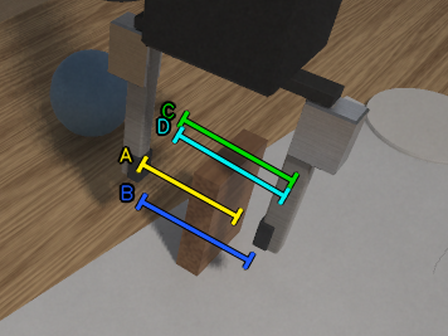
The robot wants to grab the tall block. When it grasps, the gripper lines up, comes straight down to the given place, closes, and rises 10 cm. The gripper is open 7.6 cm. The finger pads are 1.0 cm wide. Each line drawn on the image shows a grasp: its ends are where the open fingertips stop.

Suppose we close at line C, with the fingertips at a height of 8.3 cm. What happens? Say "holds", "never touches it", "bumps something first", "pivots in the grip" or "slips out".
never touches it
